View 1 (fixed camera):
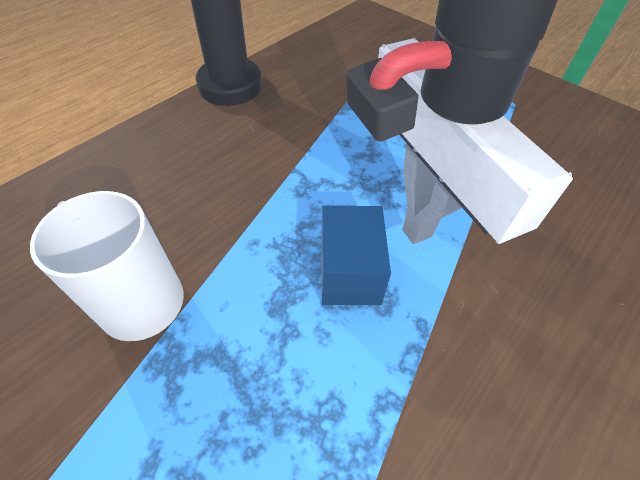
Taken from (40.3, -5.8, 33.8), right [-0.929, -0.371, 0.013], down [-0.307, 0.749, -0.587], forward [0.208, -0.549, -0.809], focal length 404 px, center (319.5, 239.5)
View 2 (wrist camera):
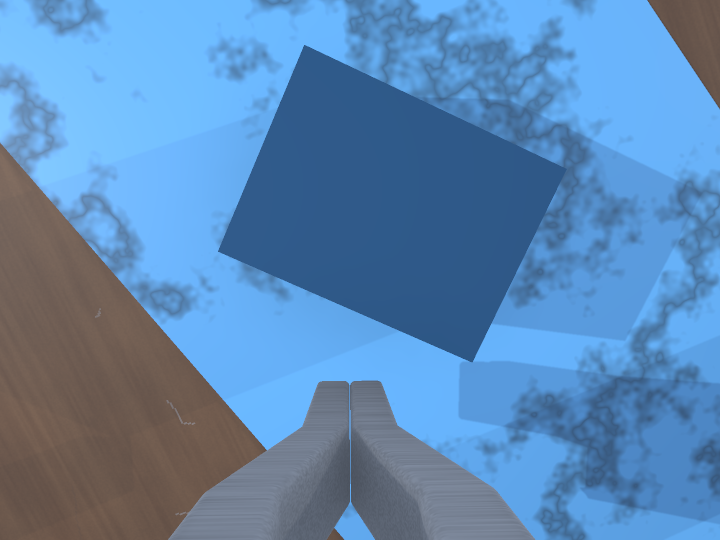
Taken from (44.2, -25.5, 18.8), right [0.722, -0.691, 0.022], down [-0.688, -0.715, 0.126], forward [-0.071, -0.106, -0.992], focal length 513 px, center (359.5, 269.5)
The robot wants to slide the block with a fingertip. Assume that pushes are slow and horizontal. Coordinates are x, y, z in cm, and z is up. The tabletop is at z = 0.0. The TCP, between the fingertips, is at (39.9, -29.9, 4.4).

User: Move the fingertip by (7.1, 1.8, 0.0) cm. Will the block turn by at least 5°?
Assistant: Yes

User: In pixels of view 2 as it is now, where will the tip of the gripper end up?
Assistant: (487, 202)
